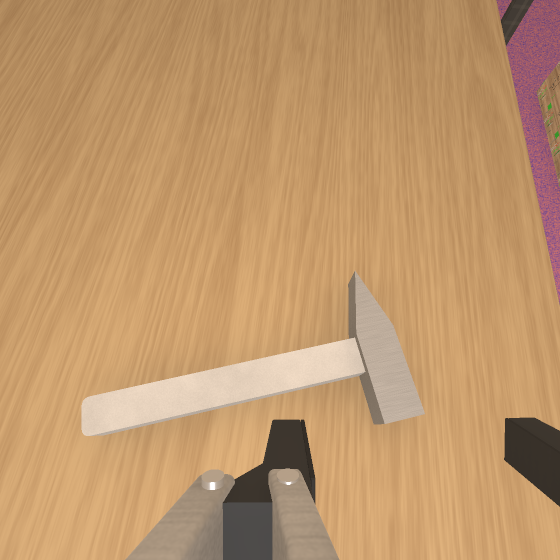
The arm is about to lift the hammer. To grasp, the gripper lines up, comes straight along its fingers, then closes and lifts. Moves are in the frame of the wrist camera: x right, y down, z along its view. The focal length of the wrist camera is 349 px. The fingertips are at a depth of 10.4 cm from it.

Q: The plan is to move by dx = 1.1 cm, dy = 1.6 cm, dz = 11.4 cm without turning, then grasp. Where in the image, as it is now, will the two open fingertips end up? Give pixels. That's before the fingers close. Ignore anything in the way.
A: (308, 382) and (404, 381)

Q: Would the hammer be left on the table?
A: Yes

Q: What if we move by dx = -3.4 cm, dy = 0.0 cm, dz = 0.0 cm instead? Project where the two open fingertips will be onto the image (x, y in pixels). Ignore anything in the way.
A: (190, 441) and (391, 439)

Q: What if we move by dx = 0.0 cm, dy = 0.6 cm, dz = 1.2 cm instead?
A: (301, 441) and (481, 440)

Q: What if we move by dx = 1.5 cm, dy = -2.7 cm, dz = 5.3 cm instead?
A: (329, 327) and (462, 326)

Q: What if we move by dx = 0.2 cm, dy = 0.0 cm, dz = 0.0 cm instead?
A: (312, 440) and (511, 438)

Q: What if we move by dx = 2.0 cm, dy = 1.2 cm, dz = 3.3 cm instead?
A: (349, 433) and (501, 432)

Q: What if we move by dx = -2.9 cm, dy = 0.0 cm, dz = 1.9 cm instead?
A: (219, 416) and (388, 414)

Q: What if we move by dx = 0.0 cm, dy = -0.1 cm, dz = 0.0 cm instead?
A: (304, 437) and (504, 435)
